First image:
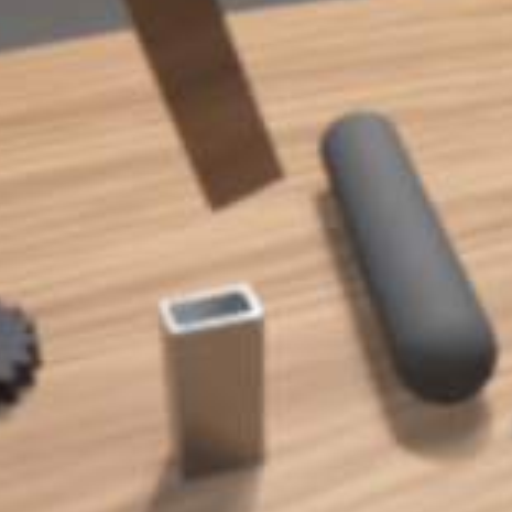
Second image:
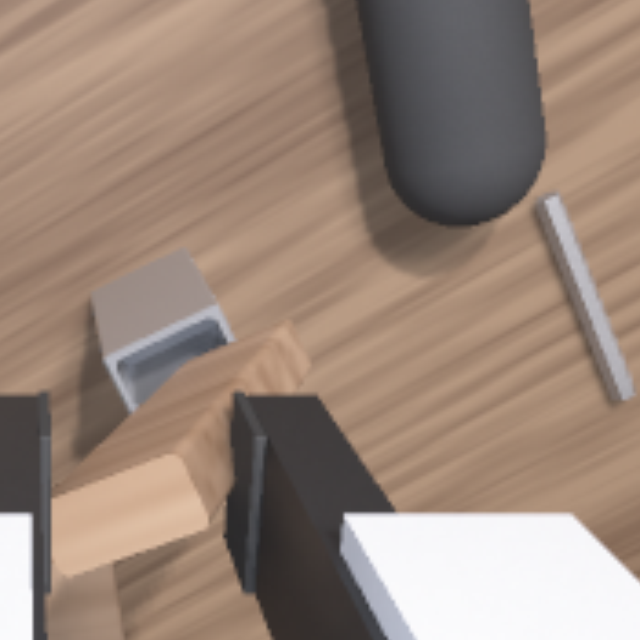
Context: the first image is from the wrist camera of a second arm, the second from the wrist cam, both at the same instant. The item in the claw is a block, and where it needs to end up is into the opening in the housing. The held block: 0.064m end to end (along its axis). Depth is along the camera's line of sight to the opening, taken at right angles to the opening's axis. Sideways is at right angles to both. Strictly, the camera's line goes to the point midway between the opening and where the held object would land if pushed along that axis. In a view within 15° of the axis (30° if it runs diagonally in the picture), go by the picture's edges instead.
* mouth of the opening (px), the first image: [210, 307]
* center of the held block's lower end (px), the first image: [245, 189]
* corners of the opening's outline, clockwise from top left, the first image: [164, 303], [243, 288], [256, 311], [175, 328]
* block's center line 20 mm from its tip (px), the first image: [211, 106]
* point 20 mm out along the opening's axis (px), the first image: [207, 231]
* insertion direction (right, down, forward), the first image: [-0.06, 0.83, 0.55]
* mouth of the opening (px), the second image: [174, 362]
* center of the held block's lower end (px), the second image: [246, 366]
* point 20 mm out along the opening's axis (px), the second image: [189, 401]
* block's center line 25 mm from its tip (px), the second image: [207, 412]
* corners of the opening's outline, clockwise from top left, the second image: [112, 362], [214, 314], [237, 363], [136, 409]
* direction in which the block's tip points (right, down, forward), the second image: [0.35, -0.30, 0.89]
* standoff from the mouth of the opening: 26 mm
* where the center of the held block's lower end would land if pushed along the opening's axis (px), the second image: [220, 319]
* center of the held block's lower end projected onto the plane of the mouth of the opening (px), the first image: [247, 290]
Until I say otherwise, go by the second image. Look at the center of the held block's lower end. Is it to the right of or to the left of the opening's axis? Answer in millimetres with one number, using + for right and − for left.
10
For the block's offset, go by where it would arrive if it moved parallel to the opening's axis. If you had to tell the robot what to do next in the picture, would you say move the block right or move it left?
I'd say move it left.
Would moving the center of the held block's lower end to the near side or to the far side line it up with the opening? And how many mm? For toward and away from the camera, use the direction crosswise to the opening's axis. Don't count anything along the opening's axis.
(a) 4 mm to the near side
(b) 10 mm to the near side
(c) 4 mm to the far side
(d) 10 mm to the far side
c
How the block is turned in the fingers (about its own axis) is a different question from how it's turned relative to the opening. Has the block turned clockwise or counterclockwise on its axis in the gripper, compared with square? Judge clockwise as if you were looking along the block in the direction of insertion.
counterclockwise
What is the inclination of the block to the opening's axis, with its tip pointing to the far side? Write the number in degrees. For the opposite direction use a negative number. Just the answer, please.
12
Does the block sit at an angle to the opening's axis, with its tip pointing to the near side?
no
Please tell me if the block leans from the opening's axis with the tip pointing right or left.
right
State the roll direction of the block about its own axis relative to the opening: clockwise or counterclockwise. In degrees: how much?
1° counterclockwise
